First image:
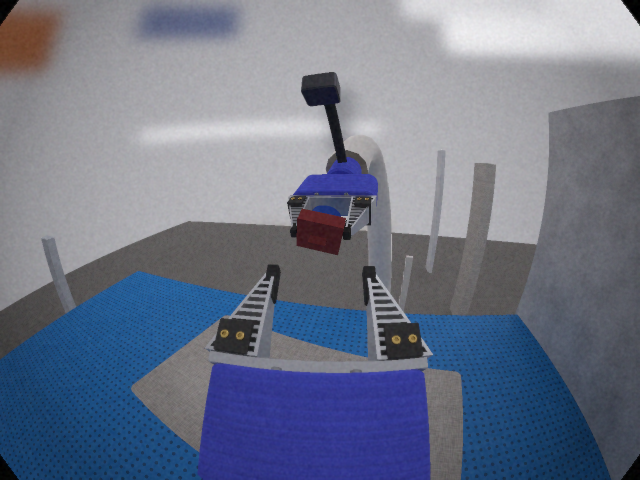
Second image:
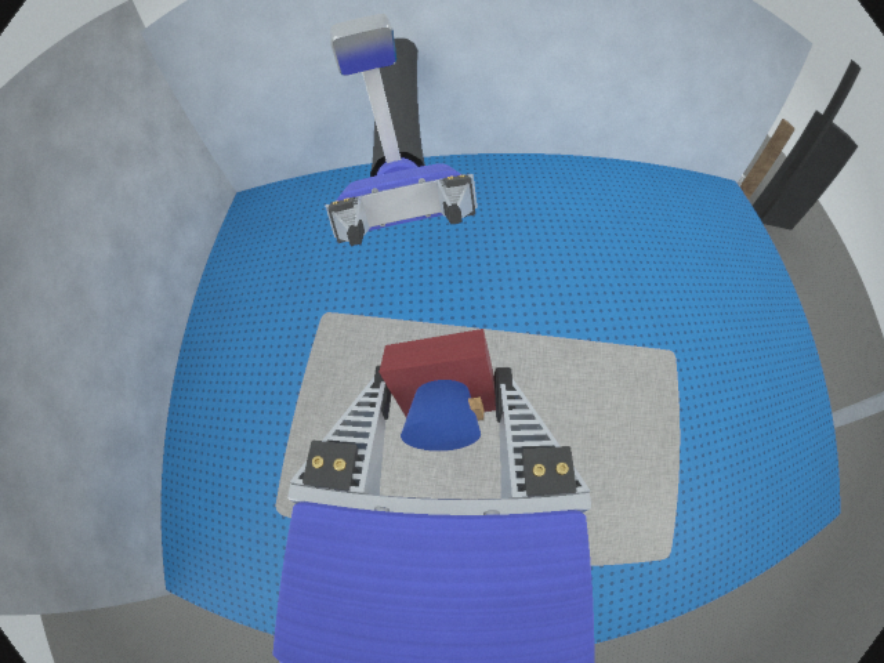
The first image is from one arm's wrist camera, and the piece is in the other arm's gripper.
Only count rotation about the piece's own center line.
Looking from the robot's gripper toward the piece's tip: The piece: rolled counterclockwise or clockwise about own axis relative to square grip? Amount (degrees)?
Counterclockwise, 14 degrees
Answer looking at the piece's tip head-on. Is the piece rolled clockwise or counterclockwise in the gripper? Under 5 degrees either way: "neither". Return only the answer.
Clockwise
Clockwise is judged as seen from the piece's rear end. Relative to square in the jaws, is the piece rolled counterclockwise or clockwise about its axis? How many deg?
Counterclockwise, 14 degrees
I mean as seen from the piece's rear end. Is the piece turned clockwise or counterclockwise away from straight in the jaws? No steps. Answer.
Counterclockwise
